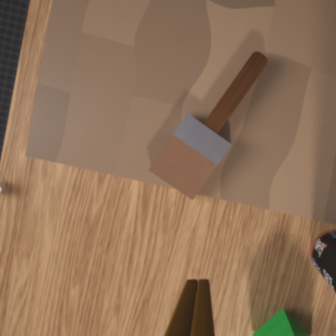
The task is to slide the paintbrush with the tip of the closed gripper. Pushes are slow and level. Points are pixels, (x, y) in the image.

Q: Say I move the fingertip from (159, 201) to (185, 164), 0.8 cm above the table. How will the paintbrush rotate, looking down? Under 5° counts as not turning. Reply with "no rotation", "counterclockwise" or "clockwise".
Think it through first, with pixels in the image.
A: In the image, it goes mostly up.
The center of mass is at (206, 135).
The push's line passes through the center of mass.
Pushing up, through the center of mass, slides it with almost no turn.
Answer: no rotation
